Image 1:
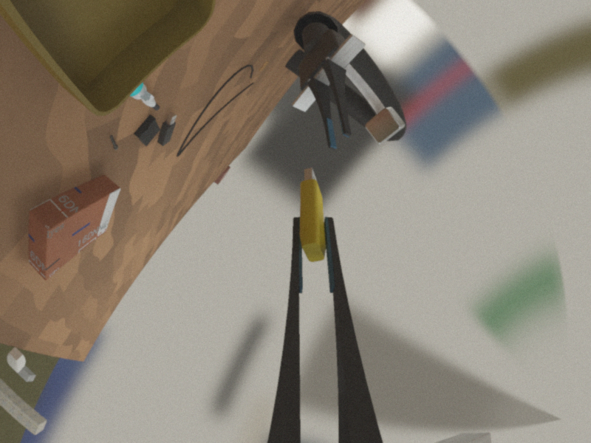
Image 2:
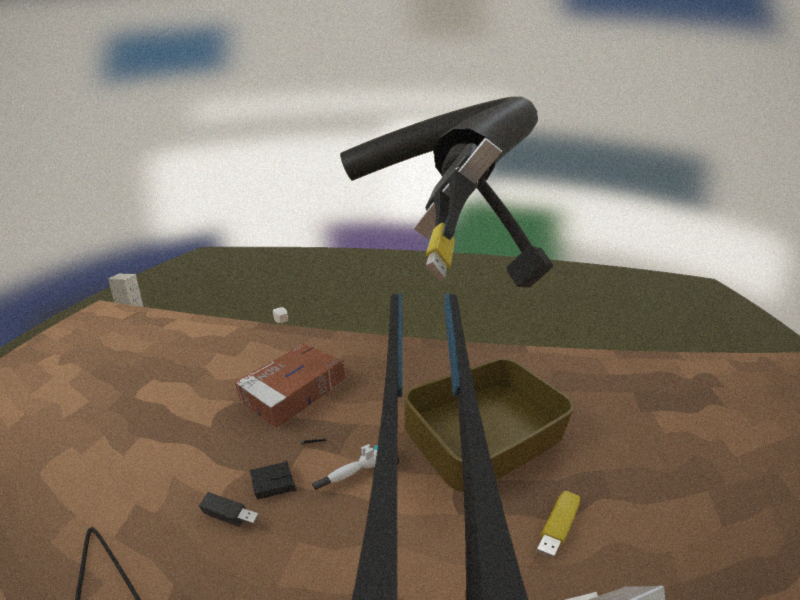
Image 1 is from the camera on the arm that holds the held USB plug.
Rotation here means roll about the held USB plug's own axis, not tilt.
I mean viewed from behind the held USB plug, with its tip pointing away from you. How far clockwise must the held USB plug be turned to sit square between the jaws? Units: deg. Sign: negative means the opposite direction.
+18

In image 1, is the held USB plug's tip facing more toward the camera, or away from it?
Away
